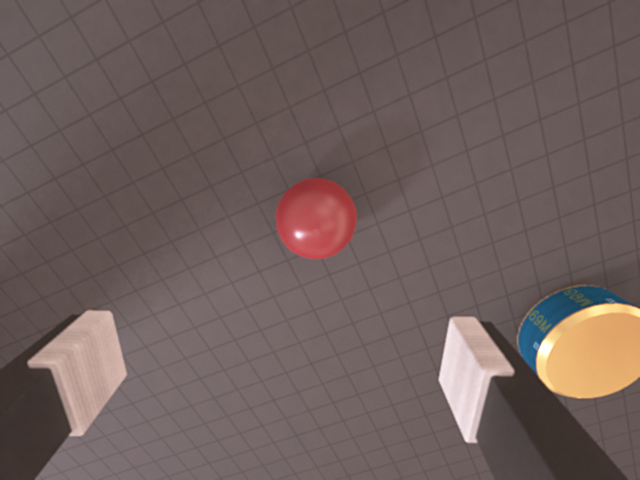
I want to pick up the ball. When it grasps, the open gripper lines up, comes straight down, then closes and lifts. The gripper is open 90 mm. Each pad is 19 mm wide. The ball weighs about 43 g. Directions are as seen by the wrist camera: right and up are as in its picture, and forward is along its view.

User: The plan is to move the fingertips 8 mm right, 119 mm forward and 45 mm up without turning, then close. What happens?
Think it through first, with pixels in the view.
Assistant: Open fingertips: (244, 215) and (387, 217)
Their height above the table: 30 mm
Way in: clear.
The fingers overlap it by 22 mm from their tips.
Width at the pads: 50 mm
Once gripped, the pads press on it about 10° from head-on.
Weight: about 43 g
Center of mass: (316, 218), 3 mm horizontally from the middle of where it's gripped
The pads can hold that.
Answer: It's held firmly, and lifts cleanly.
